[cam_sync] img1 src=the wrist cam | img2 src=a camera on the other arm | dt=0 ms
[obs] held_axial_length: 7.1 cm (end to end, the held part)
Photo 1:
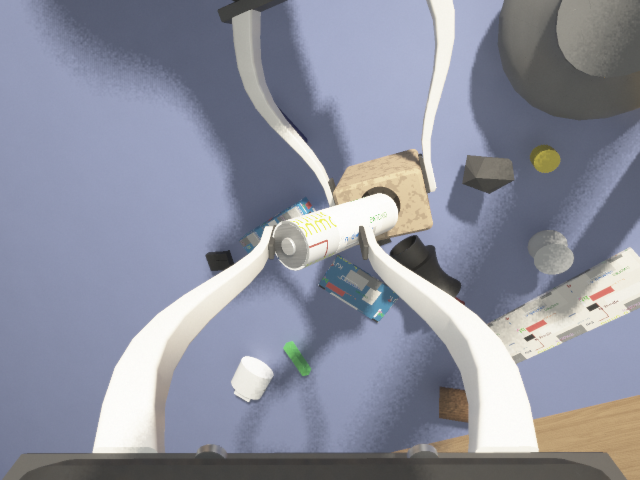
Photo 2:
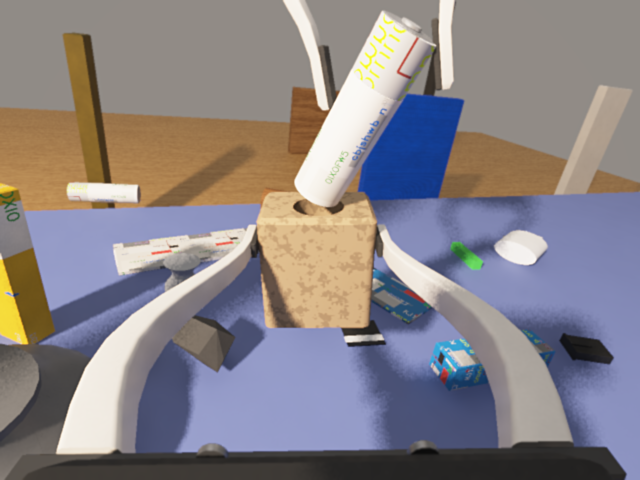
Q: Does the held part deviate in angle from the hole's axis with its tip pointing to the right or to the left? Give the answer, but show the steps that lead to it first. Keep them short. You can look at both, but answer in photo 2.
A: Tip at [317, 191]
50 mm back along its center line: [378, 84]
If it were straight, that would be at [316, 63]
The difference has a component of 60.1 px to the right
At about 2.74 px/mm, that's 60.1 / 2.74 = 21.9 mm
Its tail end leans asin(21.9 / 50) = 26° that way, so its tip points to the left
So: left
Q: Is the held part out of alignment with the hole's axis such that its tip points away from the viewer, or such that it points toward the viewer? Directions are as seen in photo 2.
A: away
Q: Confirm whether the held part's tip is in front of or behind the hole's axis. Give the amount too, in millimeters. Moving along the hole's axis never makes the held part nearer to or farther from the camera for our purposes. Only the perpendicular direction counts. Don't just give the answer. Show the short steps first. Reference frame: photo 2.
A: Photo 2: tip at [317, 191], hole at [318, 206]
Photo 1: tip at [381, 212], hole at [379, 206]
Let g be the gap along the axis, d the offset away from photo 2's camera, and s the offset to the right in photo 2
s ≈ -0.7 mm
In photo 2 it looks 6.5 mm out along the axis: 0.93 g + 0.36 d = 6.5
In photo 1 it looks 3.3 mm out along the axis: 0.33 g + 0.87 d + 0.38 s = 3.3
Solving: g = 6.3 mm, d = 1.7 mm
So: 1.7 mm behind
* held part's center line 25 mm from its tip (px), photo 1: [354, 222]
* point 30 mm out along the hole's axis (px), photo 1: [376, 226]
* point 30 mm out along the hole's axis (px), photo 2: [318, 135]
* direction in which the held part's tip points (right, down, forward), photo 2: [-0.44, 0.67, 0.59]
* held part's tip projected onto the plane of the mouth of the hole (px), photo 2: [317, 204]
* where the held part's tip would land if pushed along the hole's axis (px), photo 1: [381, 208]
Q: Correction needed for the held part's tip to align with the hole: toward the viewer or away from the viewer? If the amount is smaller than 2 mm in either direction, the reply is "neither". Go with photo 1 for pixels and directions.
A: neither
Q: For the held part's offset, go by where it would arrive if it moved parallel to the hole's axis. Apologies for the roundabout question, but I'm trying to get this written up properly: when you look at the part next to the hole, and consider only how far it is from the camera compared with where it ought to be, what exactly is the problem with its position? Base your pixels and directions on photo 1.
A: It's too far from the camera
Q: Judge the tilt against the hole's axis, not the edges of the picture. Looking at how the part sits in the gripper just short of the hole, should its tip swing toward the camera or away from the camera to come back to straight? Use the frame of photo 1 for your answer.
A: Its tip should swing 2° toward the camera.
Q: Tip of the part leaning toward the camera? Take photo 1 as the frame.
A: No
